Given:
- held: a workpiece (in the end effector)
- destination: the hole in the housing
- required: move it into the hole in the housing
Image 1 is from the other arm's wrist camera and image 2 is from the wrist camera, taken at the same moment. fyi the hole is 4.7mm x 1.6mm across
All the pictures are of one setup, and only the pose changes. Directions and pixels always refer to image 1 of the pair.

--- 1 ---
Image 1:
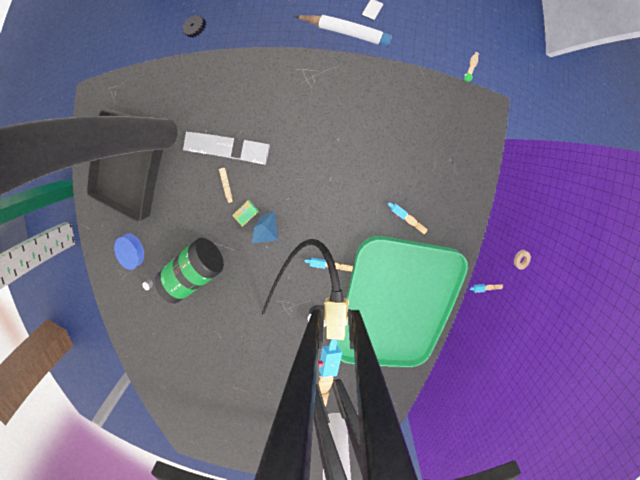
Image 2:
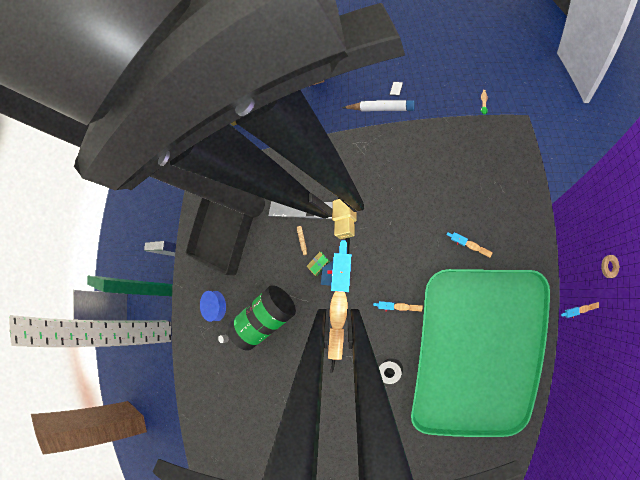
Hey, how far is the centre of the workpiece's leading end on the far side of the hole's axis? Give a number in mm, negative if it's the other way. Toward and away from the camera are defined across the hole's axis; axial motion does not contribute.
1
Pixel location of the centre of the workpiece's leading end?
x=334, y=339

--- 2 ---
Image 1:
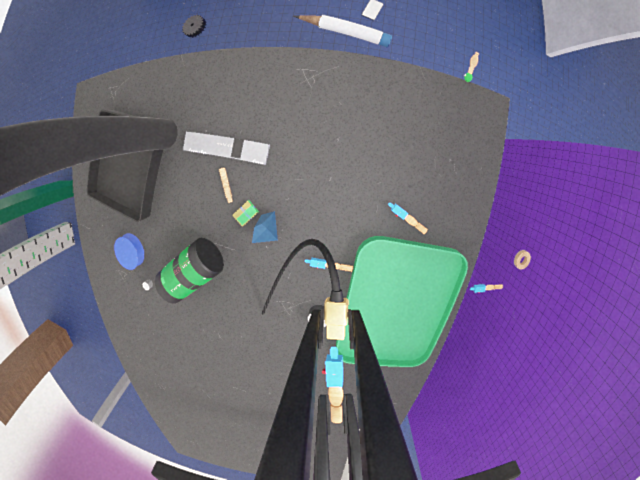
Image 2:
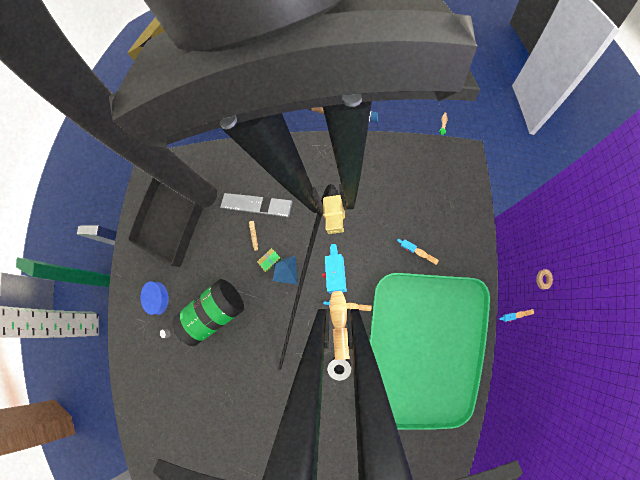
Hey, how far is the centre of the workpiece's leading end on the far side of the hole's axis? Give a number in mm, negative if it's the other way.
1
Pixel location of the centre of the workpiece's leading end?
x=333, y=347

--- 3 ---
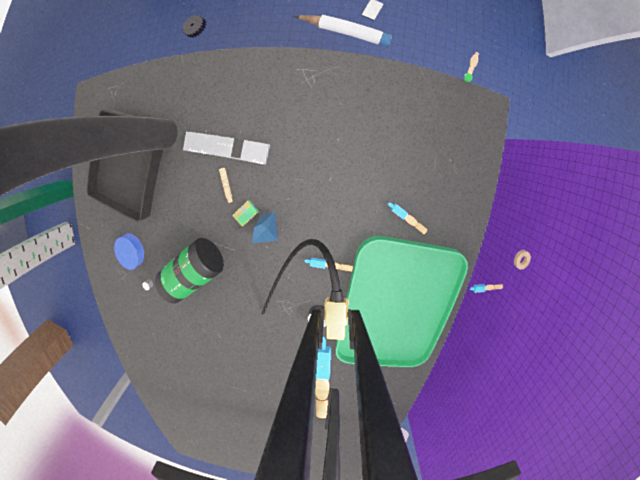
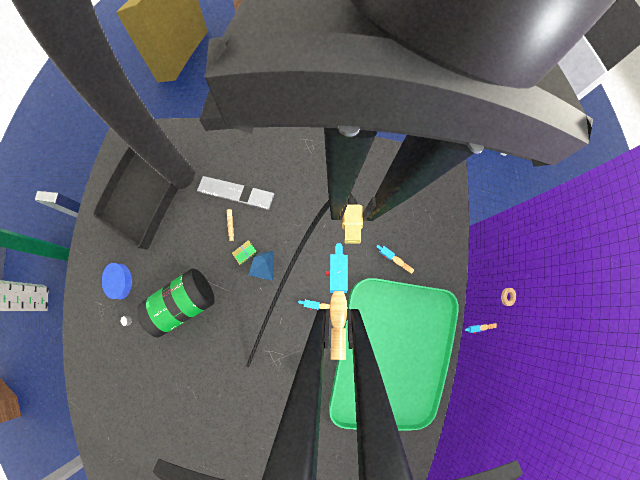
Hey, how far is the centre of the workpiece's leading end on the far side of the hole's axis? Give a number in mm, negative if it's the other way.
1
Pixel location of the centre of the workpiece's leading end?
x=321, y=337
